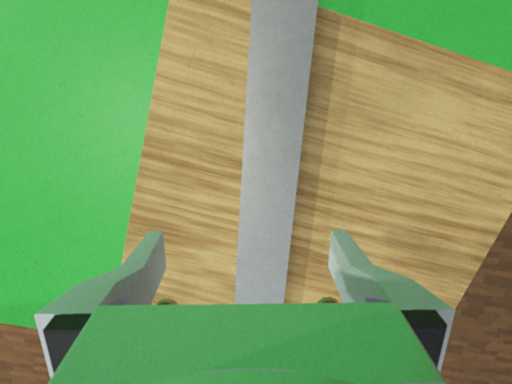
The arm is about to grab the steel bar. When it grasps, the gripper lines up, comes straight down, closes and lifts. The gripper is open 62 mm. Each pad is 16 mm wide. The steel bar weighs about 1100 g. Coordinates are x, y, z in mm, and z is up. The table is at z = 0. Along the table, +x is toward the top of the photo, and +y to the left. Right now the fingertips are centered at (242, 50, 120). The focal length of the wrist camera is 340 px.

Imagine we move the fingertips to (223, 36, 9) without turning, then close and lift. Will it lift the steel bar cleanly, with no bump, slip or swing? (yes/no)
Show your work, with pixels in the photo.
Open fingertips: (223, 195) and (311, 194)
Their height above the table: 9 mm
Way in: clear.
The fingers overlap it by 6 mm from their tips.
Width at the pads: 38 mm
Once gripped, the pads press on it head-on.
Weight: about 1100 g
Center of mass: (267, 193), 1 mm horizontally from the middle of where it's gripped
The pads can hold that.
Answer: yes
